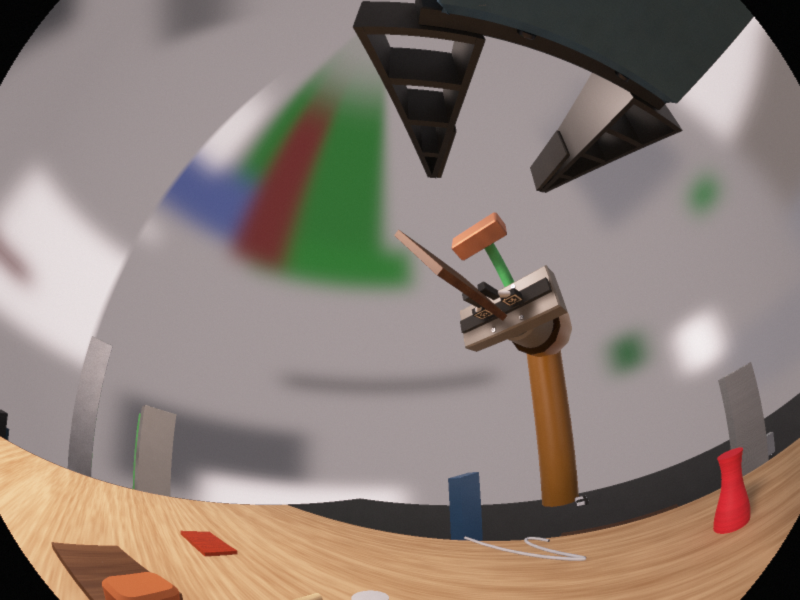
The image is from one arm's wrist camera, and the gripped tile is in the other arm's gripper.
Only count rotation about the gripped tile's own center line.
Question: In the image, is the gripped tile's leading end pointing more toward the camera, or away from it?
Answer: Toward
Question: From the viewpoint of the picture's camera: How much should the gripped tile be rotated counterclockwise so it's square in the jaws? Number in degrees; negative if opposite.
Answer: -31
